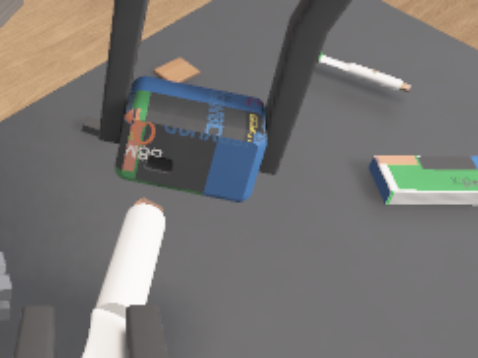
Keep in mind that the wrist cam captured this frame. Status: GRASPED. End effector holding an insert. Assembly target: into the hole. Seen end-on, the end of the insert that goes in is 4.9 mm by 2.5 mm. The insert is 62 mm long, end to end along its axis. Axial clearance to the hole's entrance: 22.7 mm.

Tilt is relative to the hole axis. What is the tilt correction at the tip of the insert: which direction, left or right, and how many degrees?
Left, 3°
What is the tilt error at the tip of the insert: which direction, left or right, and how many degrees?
Right, 3°
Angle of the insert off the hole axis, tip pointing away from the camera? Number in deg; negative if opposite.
4
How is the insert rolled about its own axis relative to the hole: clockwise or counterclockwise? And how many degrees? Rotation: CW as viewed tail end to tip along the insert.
clockwise, 16 degrees
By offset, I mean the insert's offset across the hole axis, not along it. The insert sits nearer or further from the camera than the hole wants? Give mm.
Nearer, 4 mm.
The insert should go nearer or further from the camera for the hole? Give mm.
Further, 4 mm.
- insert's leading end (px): (149, 207)
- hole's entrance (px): (159, 164)
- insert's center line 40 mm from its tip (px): (108, 348)
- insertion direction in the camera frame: [0.17, -0.57, 0.81]
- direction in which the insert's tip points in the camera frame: [0.22, -0.50, 0.84]
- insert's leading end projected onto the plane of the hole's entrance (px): (159, 143)
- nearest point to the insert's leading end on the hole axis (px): (149, 229)
